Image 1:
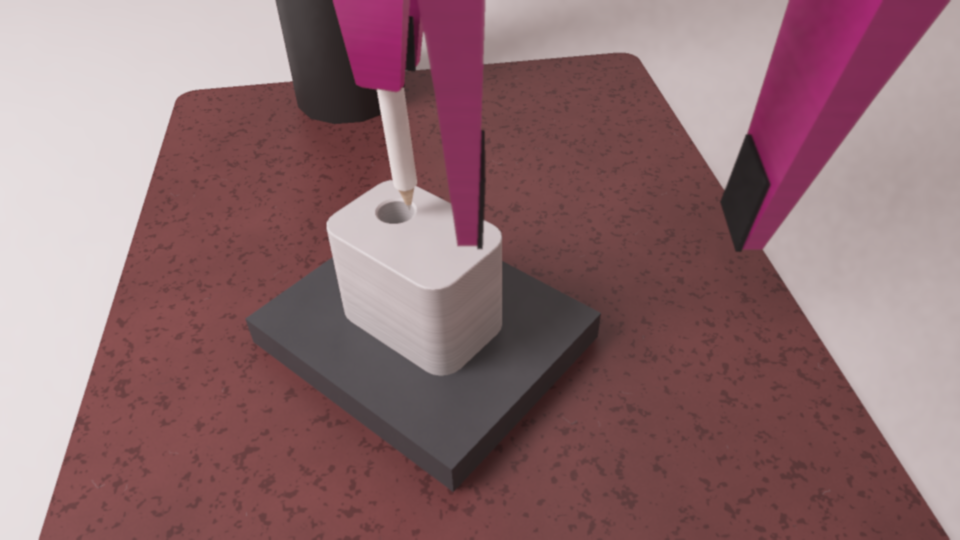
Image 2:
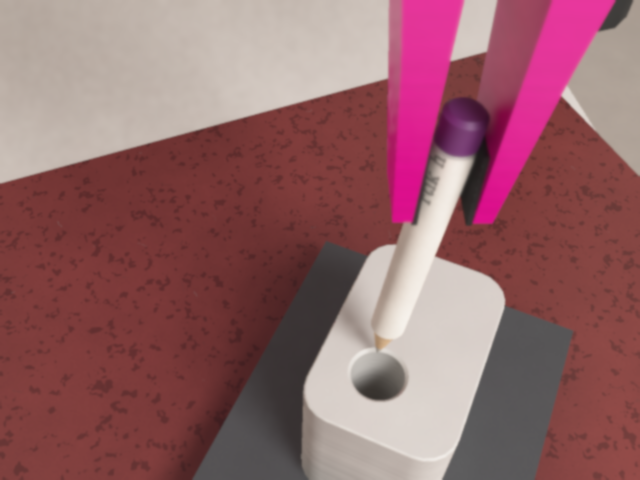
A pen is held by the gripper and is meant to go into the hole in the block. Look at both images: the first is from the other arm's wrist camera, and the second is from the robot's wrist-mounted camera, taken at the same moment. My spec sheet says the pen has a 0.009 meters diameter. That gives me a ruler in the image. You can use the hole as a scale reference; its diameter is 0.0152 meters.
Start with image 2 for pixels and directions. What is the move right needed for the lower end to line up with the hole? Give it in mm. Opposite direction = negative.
+1.3
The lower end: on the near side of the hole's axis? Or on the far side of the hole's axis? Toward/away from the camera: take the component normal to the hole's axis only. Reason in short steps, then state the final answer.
Image 2: lower end at [377, 351], hole at [378, 374]
Image 1: lower end at [409, 209], hole at [395, 210]
Let g be the gap along the axis, d the offset away from image 2's camera, and s the offset to the right in image 2
s ≈ -1.3 mm
In image 2 it looks 6.0 mm out along the axis: 0.48 g + 0.88 d + 0.01 s = 6.0
In image 1 it looks -0.2 mm out along the axis: 0.79 g - 0.37 d - 0.49 s = -0.2
Solving: g = 1.7 mm, d = 5.9 mm
So: Far side
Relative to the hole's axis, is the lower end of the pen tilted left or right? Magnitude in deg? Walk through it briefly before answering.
Lower end at [377, 351]
50 mm back along its center line: [419, 240]
If it were straight, that would be at [398, 239]
The difference has a component of 20.4 px right
At about 4.48 px/mm, that's 20.4 / 4.48 = 4.6 mm
Its back end leans asin(4.6 / 50) = 5° that way, so its lower end points left
So: Left, 5°
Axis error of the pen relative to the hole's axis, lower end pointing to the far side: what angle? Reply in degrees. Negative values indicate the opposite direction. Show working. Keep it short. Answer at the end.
Lower end at [377, 351]
50 mm back along its center line: [419, 240]
If it were straight, that would be at [398, 239]
The difference has a component of 4.0 px to the far side
At about 3.43 px/mm, that's 4.0 / 3.43 = 1.2 mm
Its back end leans asin(1.2 / 50) = 1° that way, so its lower end points to the near side
So: -1
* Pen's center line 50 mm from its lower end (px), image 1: [393, 105]
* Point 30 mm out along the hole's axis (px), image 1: [387, 148]
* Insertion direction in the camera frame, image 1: [0.02, 0.73, 0.68]
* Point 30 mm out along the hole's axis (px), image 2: [389, 314]
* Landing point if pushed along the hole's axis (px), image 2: [377, 354]
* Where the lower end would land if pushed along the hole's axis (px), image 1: [410, 213]
